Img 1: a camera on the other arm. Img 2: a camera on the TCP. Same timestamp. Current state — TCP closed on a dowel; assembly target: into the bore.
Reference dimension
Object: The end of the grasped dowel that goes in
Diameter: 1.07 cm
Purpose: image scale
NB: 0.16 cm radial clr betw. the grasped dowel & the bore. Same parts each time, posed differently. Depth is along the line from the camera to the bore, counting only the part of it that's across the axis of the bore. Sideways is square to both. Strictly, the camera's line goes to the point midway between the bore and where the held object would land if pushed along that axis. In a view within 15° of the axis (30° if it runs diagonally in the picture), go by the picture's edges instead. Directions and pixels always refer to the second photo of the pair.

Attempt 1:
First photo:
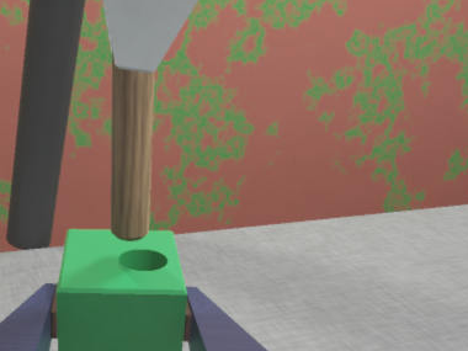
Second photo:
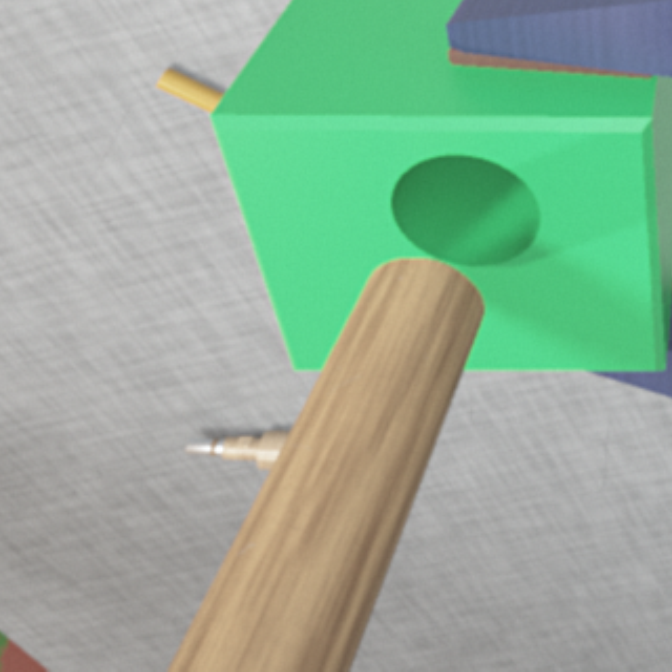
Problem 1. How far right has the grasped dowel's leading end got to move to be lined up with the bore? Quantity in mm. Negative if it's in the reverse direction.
0.7

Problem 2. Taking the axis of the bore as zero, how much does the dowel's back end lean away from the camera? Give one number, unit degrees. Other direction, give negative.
2

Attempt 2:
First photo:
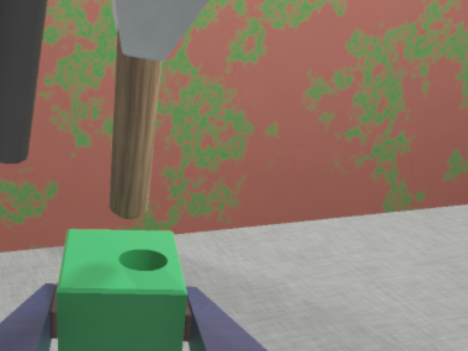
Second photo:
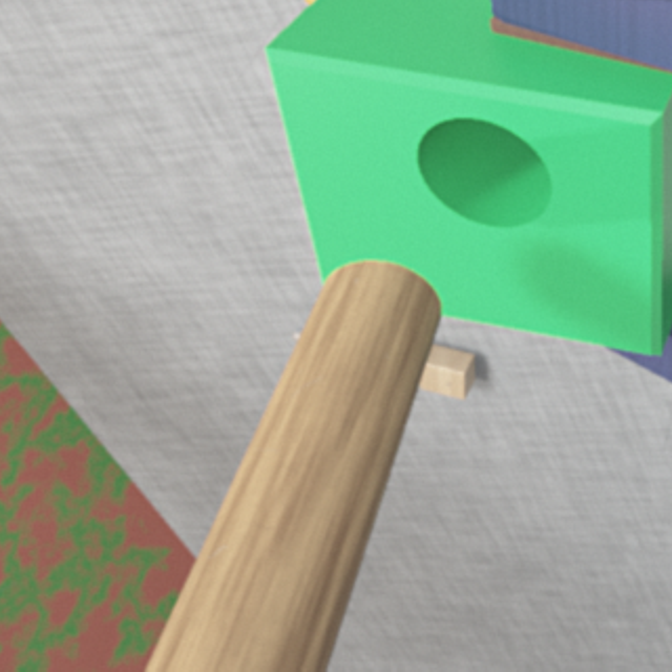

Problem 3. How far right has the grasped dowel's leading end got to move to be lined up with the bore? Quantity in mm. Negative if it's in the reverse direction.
1.7

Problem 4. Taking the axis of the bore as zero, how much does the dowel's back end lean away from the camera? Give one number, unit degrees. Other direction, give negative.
-7

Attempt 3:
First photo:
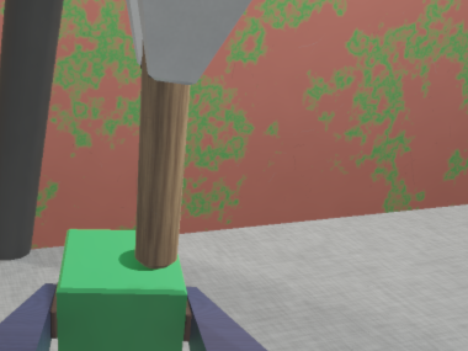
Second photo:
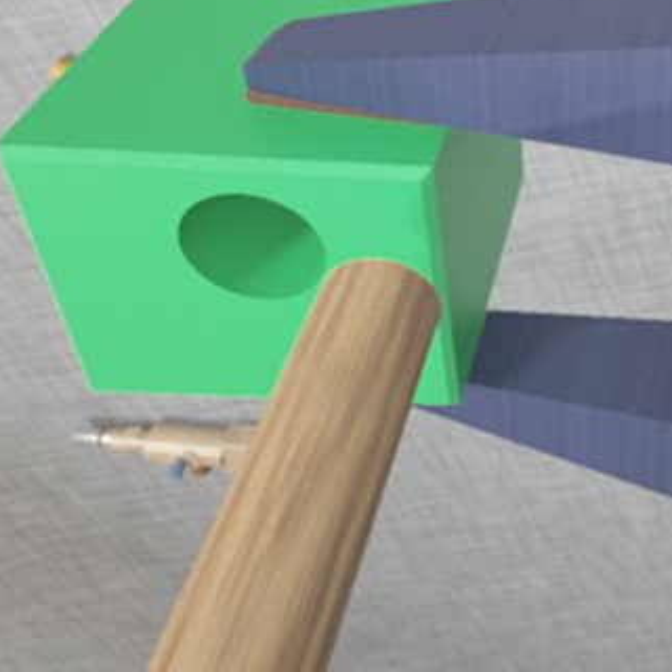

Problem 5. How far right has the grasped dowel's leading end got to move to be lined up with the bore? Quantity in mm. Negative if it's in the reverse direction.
-12.5

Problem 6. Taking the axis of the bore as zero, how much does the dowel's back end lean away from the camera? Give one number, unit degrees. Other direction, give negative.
0
